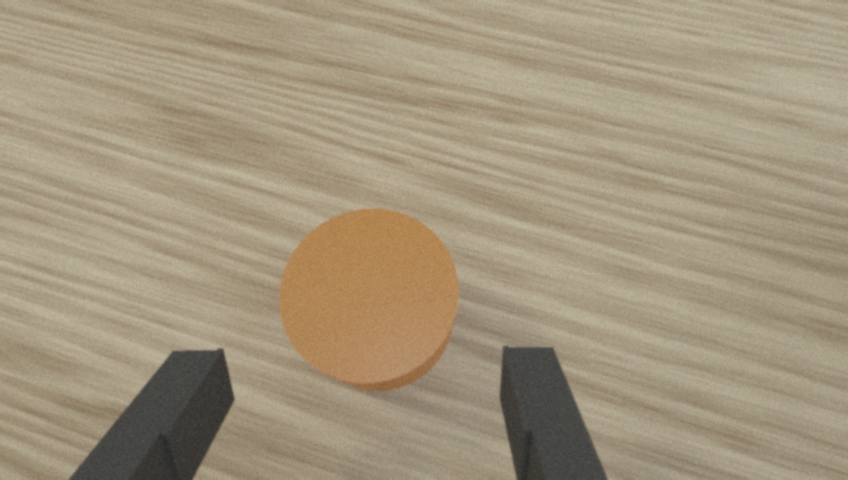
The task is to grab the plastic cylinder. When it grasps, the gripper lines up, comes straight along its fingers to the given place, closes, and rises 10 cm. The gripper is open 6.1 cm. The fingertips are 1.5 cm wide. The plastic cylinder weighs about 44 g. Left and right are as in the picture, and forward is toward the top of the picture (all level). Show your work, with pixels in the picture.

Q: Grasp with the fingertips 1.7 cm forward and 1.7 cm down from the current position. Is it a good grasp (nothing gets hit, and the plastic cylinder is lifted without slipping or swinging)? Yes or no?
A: Open fingertips: [264, 315] and [487, 313]
Their height above the table: 1.9 cm
Way in: clear.
The fingers overlap it by 2.2 cm from their tips.
Width at the pads: 4.4 cm
Once gripped, the pads press on it head-on.
Weight: about 44 g
Center of mass: [375, 303]
The pads can hold that.
Answer: Yes
